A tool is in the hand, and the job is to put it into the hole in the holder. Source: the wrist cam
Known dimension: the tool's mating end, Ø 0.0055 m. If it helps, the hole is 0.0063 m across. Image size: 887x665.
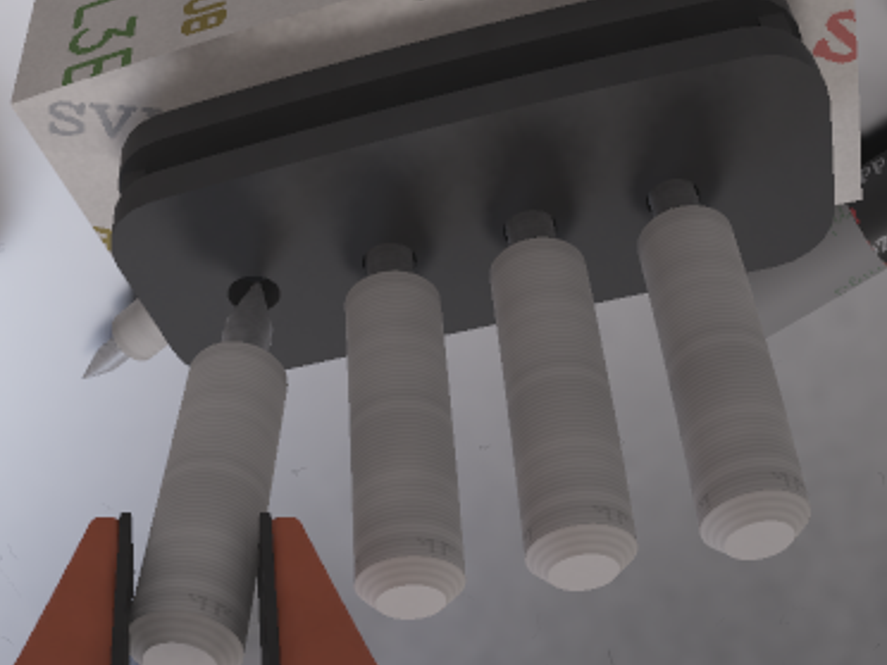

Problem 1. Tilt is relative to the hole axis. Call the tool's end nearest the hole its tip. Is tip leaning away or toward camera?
away
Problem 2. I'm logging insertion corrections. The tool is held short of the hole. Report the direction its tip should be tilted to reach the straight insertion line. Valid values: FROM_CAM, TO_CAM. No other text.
TO_CAM
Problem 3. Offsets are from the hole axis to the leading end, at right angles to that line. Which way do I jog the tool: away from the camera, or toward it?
away
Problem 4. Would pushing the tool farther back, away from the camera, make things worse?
No
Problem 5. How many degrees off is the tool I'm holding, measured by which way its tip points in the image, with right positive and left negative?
6°
